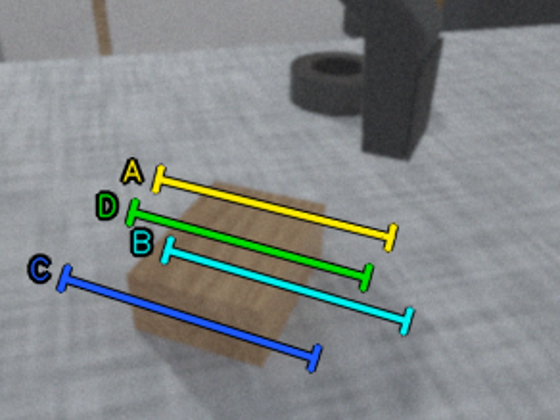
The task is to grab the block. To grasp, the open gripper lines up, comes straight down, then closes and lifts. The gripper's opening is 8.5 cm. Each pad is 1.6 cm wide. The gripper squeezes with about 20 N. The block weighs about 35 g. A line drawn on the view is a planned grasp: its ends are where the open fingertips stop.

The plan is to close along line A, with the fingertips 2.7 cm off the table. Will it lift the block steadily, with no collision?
No.
